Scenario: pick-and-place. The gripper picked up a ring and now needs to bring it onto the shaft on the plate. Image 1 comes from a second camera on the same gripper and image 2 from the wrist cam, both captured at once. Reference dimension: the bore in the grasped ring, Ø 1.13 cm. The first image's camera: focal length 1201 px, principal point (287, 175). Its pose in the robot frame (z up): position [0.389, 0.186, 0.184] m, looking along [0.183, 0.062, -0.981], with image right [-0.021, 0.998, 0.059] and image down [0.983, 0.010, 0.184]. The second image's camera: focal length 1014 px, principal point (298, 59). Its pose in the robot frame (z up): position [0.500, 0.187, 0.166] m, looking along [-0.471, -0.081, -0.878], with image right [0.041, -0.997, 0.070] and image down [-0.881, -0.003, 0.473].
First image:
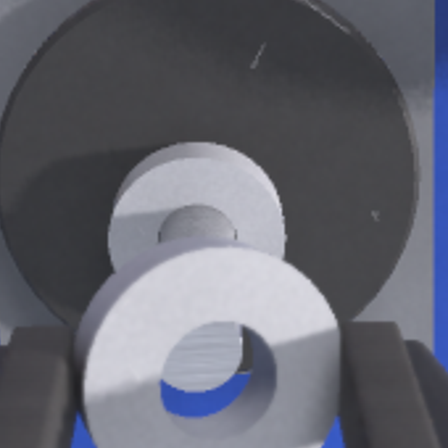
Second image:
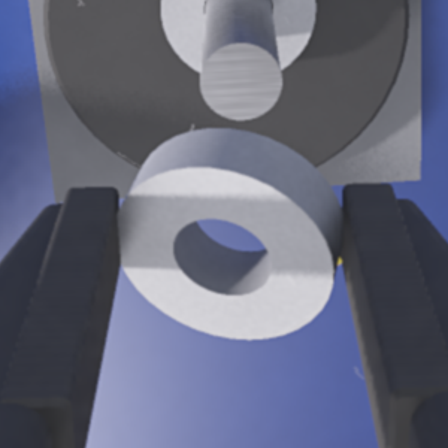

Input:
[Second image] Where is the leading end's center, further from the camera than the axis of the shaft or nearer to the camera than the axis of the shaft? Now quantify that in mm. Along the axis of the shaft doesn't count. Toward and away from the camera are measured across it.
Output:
9 mm further
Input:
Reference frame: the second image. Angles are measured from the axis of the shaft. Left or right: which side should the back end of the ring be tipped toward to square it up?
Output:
Right
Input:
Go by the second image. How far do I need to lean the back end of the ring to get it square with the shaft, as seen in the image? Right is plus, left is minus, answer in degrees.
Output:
15.9°
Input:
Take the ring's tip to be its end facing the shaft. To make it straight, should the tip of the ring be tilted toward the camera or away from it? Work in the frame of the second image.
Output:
The tip should be tilted 13.1° away from the camera.
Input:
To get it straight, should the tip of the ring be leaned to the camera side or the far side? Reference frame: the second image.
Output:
Lean it 13.1° to the far side.
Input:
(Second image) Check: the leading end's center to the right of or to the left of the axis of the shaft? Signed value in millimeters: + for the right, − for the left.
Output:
-1
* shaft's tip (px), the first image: (195, 350)
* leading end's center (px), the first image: (198, 361)
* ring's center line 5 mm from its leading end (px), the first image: (212, 374)
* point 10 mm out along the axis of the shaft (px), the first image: (195, 394)
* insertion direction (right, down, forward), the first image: [-0.07, -0.33, 0.94]
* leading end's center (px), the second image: (239, 214)
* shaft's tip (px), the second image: (241, 82)
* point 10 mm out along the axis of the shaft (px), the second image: (242, 111)
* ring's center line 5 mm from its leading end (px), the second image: (227, 243)
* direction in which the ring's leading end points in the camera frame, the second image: [0.21, -0.52, 0.82]
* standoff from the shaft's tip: 20 mm
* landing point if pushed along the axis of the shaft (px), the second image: (237, 145)
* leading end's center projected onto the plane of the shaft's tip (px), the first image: (199, 279)
